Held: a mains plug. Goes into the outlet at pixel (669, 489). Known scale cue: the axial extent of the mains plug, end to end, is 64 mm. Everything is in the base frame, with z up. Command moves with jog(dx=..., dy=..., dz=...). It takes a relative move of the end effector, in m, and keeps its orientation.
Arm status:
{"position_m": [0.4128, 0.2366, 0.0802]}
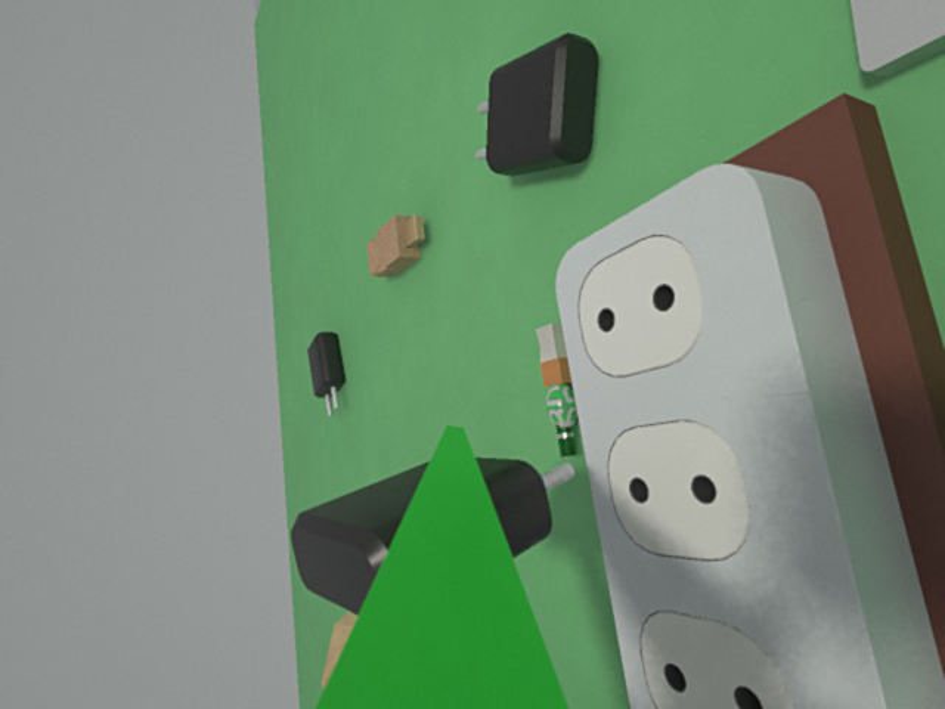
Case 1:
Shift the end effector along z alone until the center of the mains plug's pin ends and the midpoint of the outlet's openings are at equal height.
jog(dx=0.0000, dy=0.0000, dz=-0.0129)

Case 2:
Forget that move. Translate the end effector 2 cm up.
jog(dx=0.0000, dy=0.0000, dz=0.0200)
